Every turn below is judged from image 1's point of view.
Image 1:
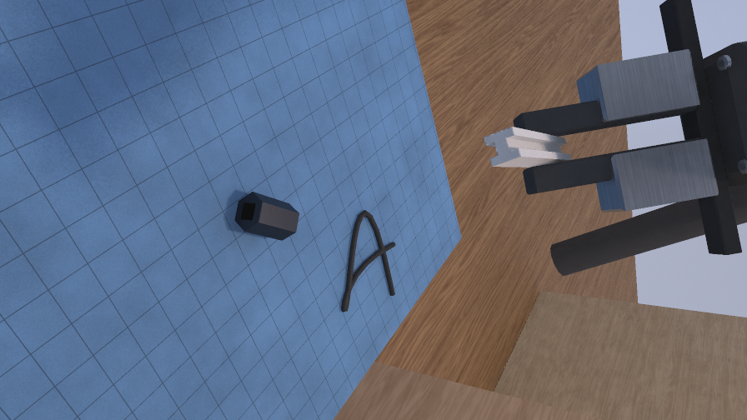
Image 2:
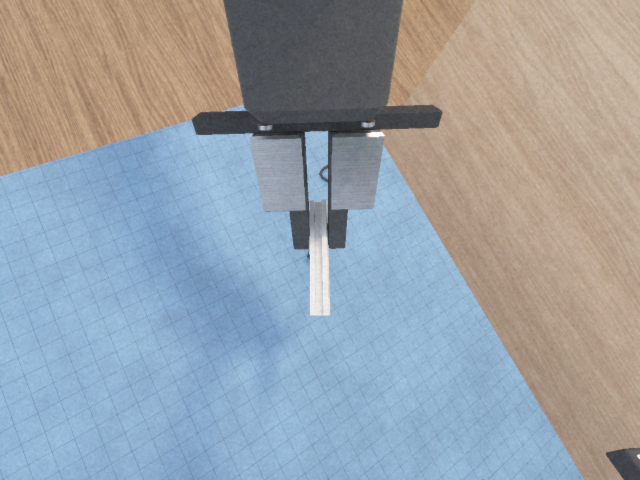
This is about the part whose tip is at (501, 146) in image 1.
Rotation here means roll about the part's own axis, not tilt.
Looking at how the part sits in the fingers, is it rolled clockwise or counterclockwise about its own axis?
counterclockwise
